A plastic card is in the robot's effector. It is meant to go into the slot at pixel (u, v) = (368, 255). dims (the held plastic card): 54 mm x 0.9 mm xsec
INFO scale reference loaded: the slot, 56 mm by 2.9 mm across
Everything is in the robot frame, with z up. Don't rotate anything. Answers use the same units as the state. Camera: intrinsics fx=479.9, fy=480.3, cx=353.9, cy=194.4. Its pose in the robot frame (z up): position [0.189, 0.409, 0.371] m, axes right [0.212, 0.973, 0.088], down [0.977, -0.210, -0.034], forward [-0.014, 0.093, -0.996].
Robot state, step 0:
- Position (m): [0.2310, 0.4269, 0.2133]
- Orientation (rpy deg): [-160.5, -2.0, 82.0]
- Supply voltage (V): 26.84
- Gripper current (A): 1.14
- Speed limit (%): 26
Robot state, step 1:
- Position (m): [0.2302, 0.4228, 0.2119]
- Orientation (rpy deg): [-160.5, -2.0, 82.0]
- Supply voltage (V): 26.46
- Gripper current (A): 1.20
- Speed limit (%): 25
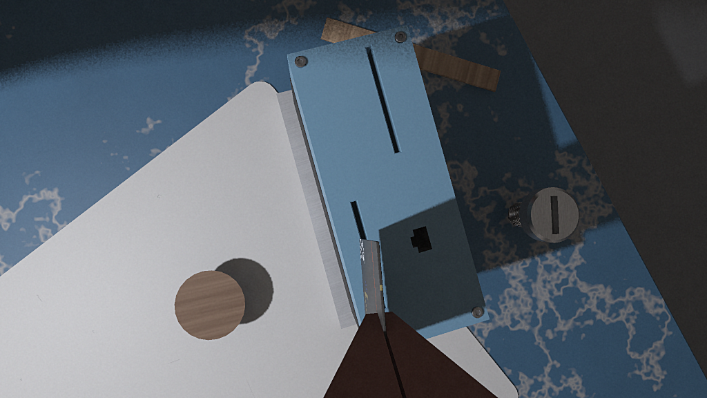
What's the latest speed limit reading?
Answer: 25%
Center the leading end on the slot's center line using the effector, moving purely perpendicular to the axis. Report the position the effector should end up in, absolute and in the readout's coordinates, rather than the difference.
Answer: [0.2134, 0.4302, 0.2119]
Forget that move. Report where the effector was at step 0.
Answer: [0.2310, 0.4269, 0.2133]
